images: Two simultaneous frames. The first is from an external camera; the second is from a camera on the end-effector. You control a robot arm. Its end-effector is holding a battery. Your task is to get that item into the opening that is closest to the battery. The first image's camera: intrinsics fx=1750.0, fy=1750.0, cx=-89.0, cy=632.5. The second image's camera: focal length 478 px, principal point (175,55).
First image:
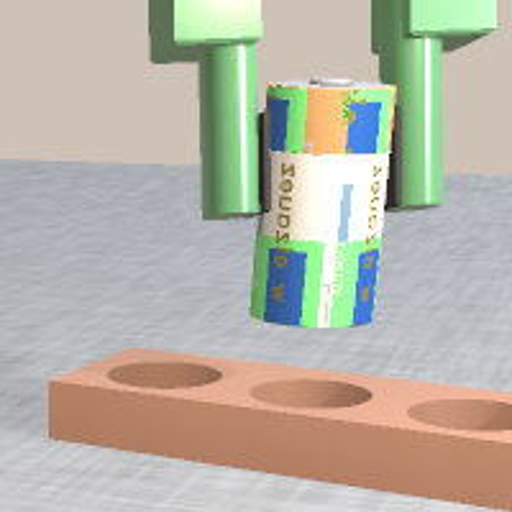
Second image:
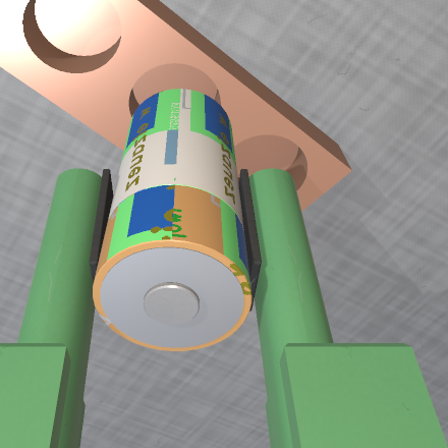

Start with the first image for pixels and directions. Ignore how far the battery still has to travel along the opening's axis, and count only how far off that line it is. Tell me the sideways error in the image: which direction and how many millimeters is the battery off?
Left, 1.2 mm
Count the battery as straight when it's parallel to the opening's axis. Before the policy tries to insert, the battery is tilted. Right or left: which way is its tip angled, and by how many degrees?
Left, 2 degrees
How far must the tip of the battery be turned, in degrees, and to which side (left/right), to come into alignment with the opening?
2 degrees, right
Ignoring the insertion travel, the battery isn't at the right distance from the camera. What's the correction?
Move it farther from the camera.
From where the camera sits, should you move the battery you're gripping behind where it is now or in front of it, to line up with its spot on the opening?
Behind
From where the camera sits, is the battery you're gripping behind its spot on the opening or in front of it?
In front
